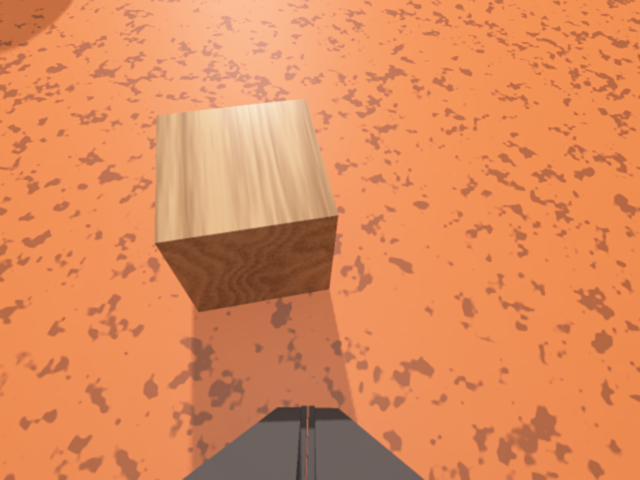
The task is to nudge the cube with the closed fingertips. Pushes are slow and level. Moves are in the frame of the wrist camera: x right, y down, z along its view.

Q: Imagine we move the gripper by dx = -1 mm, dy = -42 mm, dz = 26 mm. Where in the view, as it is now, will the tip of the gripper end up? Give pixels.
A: (305, 236)

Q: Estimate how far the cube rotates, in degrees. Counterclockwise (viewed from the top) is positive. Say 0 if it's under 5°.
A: 25
